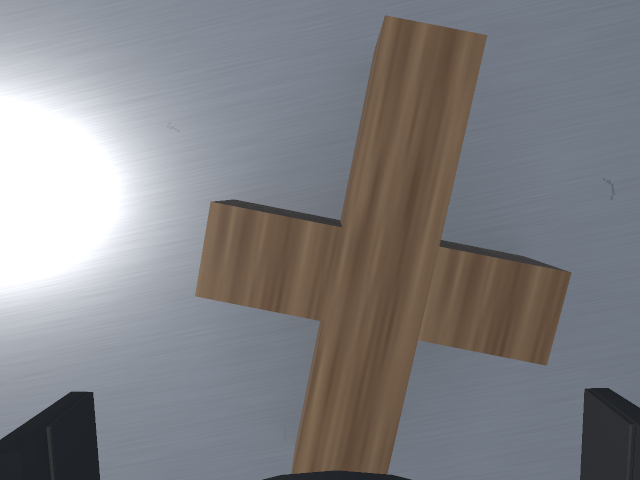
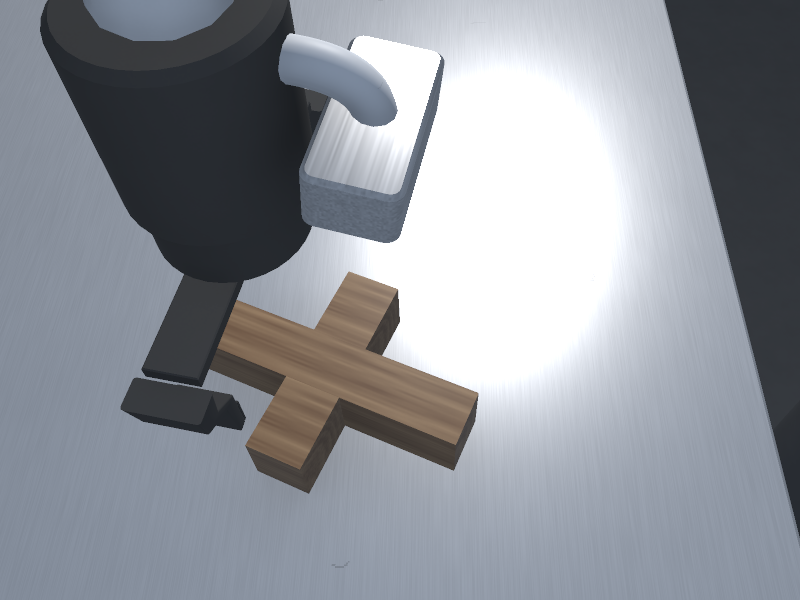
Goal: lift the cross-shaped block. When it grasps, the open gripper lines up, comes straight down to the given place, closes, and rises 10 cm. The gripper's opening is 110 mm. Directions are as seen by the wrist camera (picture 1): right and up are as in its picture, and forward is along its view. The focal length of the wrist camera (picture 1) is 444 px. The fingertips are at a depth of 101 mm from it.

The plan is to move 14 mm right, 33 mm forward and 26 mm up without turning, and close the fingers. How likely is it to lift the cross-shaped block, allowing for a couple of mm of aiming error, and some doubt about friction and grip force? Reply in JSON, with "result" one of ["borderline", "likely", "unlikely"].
{"result": "likely"}

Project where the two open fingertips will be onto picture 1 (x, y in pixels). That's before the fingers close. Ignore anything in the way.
[199, 304] and [564, 300]

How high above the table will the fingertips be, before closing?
17 mm

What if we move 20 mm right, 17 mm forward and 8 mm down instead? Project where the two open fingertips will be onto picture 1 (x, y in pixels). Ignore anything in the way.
[205, 440] and [620, 438]

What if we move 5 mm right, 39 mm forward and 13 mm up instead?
[173, 344] and [523, 340]
